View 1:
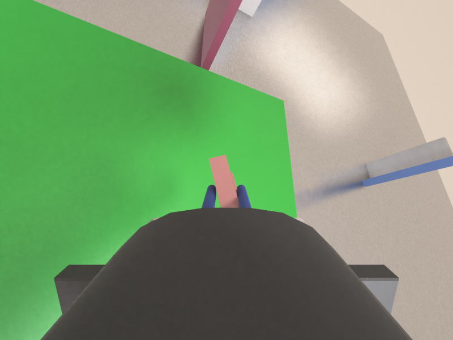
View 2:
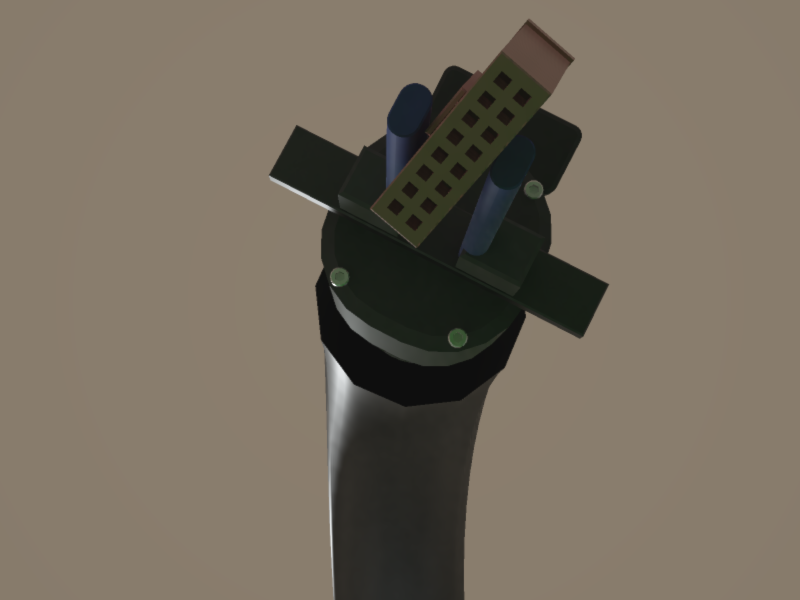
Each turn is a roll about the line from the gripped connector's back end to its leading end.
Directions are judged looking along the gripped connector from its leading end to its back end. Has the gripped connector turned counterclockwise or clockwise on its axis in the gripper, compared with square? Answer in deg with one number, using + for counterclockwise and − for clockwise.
-14
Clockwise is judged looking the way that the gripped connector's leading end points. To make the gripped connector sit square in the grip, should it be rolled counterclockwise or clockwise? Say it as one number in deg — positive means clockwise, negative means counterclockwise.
14
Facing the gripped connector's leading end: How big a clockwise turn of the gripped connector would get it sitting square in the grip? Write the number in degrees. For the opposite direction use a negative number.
-14
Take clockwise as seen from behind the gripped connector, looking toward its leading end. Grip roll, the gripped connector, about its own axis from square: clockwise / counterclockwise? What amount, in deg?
14° counterclockwise
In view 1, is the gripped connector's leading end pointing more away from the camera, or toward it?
Away
